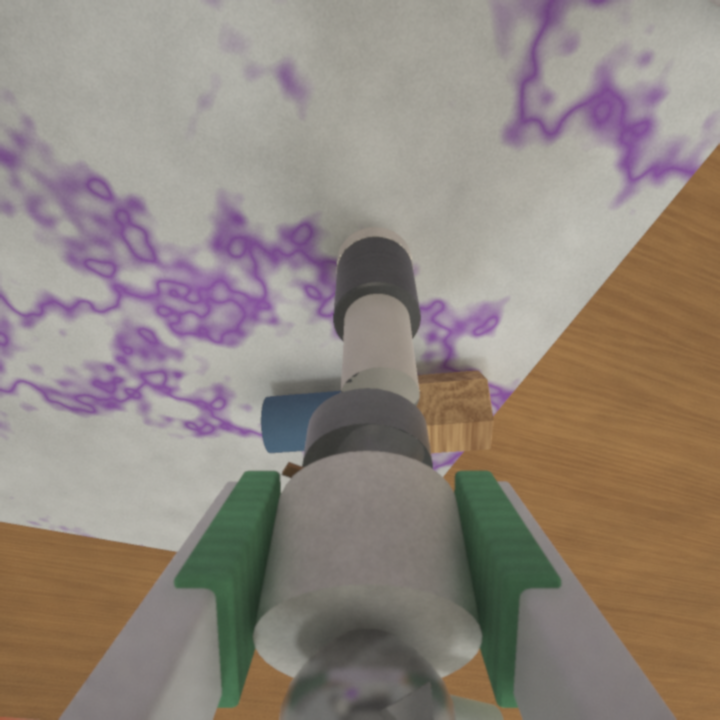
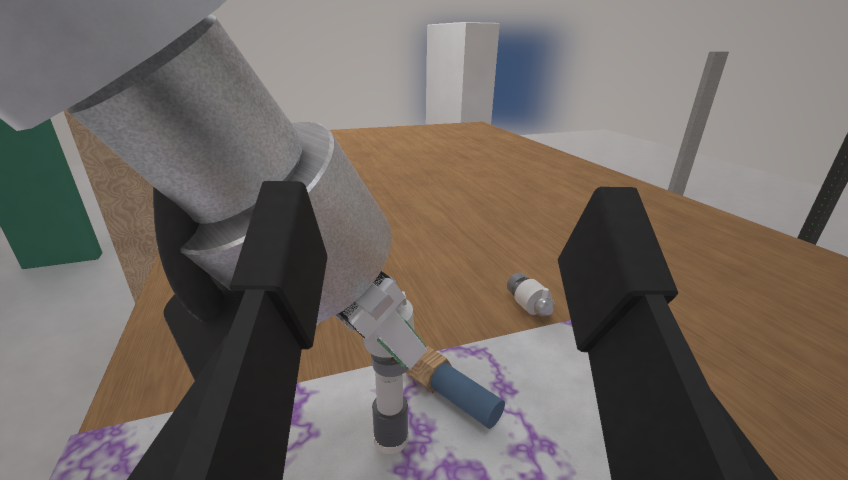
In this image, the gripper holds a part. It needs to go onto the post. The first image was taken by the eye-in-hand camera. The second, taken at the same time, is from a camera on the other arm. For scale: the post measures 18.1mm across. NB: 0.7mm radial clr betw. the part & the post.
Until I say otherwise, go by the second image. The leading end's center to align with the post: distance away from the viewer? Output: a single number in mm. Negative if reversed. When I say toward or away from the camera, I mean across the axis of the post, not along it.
2.0
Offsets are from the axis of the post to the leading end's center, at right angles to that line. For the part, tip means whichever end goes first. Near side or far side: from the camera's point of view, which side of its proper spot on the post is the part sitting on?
Near side
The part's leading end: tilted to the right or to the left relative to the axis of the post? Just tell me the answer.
right
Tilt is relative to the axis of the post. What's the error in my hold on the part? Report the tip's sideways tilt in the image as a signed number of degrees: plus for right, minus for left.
3.7°
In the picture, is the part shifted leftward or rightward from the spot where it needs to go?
It's shifted rightward.
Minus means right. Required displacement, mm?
2.3 mm
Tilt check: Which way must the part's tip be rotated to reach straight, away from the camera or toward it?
The tip must be rotated 3.2° toward the camera.
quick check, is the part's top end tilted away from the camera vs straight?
no
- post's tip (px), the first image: [380, 397]
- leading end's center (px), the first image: [367, 434]
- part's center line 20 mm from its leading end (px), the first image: [367, 513]
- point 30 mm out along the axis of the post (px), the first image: [384, 514]
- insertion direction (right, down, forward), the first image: [-0.01, -0.65, 0.76]
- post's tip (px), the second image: [388, 372]
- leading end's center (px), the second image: [392, 362]
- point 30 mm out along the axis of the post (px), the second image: [387, 335]
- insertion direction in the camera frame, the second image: [-0.02, 0.89, 0.45]
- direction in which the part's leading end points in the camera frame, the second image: [0.04, 0.86, 0.51]
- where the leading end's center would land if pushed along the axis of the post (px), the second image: [392, 374]
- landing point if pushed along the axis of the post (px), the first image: [367, 399]
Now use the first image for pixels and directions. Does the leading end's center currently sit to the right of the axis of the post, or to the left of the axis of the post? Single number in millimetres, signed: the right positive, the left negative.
-2.9
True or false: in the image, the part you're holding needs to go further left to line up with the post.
False
